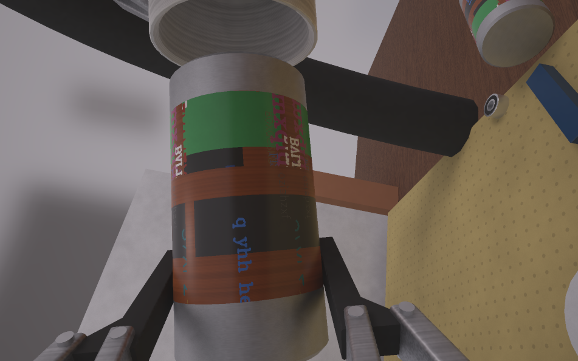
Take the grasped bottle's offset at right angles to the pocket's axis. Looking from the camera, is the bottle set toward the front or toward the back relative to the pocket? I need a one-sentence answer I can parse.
It is set toward the back.
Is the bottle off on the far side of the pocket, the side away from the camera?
Yes
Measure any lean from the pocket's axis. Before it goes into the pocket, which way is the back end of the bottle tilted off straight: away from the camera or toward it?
The back end is tilted 4° toward the camera.
